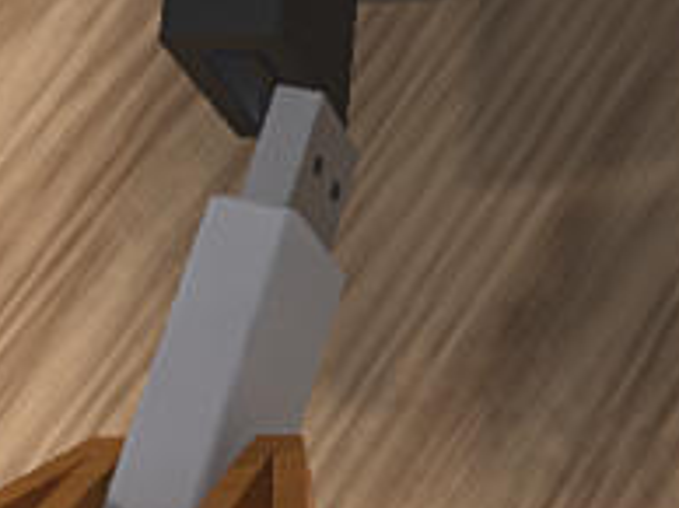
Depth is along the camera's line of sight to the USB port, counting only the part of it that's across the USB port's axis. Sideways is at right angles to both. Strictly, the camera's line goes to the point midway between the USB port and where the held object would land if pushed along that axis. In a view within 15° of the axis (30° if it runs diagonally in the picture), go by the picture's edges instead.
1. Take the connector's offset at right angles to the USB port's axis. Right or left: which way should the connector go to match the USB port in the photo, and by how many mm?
Left, 5.8 mm
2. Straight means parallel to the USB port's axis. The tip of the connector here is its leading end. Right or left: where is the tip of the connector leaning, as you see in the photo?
right
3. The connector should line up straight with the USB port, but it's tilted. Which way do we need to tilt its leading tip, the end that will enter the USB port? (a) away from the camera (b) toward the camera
a
